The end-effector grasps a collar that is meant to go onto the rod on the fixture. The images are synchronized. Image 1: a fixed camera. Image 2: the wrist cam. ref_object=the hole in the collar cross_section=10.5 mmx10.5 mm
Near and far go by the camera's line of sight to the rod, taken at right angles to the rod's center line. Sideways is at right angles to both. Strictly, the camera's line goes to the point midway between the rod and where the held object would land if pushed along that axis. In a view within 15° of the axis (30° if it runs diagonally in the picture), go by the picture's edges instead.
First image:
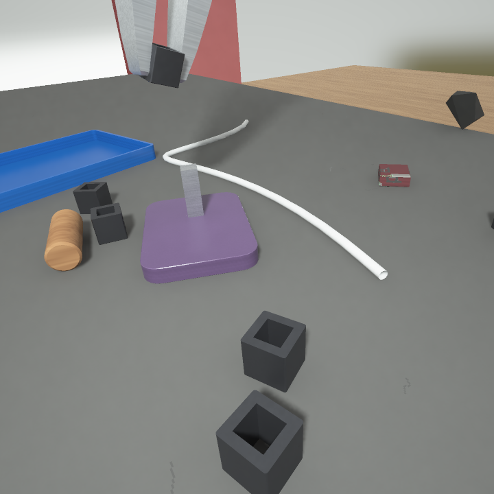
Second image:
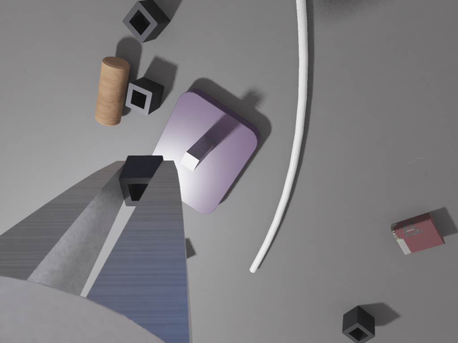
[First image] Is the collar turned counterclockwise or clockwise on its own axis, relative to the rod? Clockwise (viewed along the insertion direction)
counterclockwise

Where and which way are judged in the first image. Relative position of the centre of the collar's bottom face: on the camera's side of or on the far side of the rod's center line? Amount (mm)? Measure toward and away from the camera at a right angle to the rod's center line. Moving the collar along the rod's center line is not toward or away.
14.8 mm to the far side

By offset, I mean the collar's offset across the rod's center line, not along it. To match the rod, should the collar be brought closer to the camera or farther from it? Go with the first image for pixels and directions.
Closer

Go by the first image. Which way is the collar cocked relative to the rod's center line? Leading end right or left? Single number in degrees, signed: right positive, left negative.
-20

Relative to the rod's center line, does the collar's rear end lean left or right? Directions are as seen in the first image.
right

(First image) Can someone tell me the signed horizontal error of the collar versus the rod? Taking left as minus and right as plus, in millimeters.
-9.2 mm
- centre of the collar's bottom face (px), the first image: [157, 81]
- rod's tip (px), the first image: [188, 167]
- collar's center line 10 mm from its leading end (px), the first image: [160, 62]
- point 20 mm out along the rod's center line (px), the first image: [183, 132]
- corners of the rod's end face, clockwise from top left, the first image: [179, 165], [196, 163], [197, 168], [180, 171]
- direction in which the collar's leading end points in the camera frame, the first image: [-0.29, 0.84, 0.46]
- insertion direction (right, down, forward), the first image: [0.07, 0.85, 0.52]
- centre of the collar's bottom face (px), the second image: [147, 169]
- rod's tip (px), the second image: [189, 161]
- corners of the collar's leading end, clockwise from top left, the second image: [127, 155], [163, 154], [167, 182], [133, 182]
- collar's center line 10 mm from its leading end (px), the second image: [144, 182]
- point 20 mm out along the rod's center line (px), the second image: [175, 176]
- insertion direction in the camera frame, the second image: [0.30, -0.44, 0.84]
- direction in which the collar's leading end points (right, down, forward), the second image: [0.00, -0.62, 0.79]
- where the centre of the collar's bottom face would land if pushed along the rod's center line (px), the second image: [185, 135]
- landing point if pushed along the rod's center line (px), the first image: [171, 161]

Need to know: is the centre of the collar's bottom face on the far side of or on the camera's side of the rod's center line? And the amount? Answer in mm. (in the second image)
11.6 mm to the camera's side

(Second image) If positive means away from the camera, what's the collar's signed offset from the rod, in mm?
-11.6 mm
